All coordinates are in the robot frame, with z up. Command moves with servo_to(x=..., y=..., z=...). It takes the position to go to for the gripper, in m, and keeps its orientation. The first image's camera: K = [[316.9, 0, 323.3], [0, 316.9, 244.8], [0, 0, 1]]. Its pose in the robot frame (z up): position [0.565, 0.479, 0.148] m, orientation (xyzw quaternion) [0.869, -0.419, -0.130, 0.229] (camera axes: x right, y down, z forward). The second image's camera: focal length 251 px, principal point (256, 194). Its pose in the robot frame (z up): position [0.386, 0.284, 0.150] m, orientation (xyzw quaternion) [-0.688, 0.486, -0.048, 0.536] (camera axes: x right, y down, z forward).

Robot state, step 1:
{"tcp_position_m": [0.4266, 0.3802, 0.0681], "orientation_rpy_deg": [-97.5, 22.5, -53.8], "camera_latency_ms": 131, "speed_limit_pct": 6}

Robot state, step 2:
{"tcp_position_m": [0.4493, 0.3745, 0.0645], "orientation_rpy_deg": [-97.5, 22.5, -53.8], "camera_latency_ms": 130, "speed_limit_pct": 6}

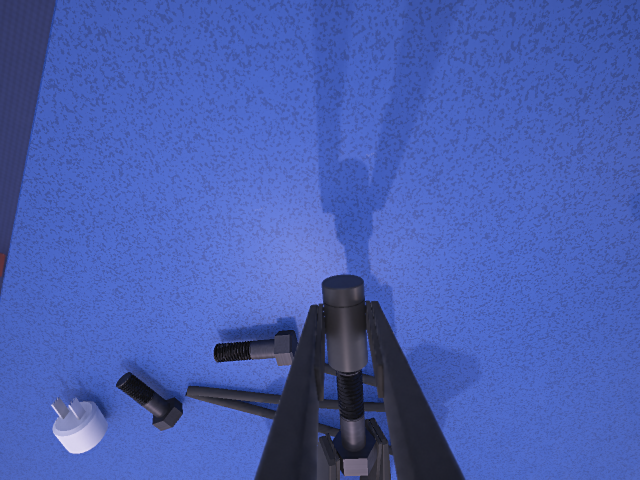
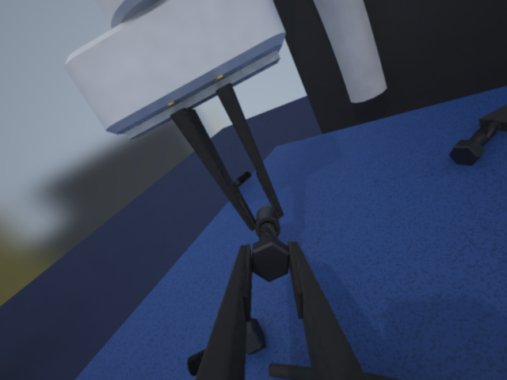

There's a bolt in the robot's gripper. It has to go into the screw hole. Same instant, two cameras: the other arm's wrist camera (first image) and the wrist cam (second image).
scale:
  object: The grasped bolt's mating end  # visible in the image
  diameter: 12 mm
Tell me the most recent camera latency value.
130 ms
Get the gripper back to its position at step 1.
servo_to(x=0.4266, y=0.3802, z=0.0681)
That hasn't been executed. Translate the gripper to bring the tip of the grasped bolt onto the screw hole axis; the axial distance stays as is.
servo_to(x=0.4493, y=0.3745, z=0.0645)
